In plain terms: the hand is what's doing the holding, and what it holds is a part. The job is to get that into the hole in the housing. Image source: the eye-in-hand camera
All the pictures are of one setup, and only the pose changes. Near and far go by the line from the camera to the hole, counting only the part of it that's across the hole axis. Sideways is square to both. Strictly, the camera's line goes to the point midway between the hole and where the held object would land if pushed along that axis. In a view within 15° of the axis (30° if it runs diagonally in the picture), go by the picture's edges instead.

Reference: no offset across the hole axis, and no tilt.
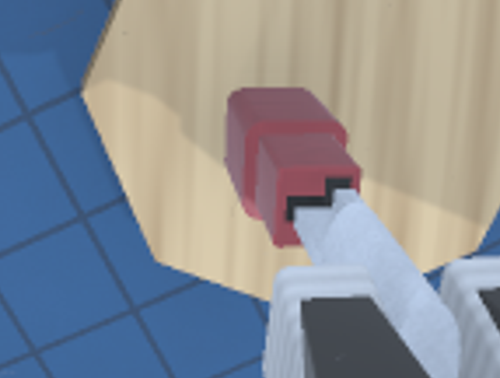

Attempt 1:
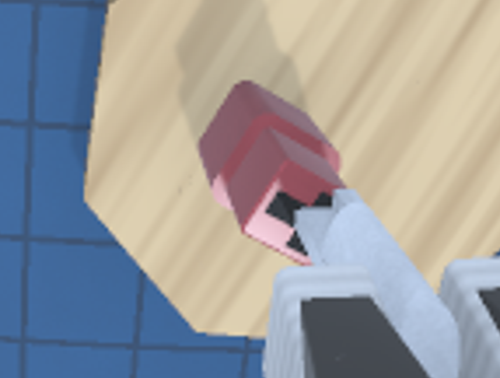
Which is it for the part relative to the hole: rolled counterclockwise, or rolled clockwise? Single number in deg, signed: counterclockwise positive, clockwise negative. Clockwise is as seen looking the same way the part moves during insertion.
31

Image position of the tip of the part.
(323, 216)

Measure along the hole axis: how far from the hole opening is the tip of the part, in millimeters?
0.2 mm

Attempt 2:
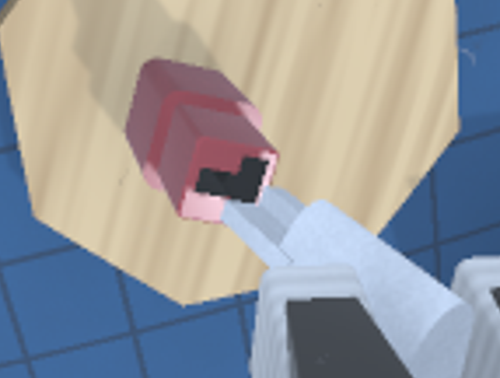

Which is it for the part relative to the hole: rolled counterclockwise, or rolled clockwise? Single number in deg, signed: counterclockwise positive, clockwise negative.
-2

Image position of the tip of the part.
(248, 211)

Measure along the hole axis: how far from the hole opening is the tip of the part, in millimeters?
5.2 mm
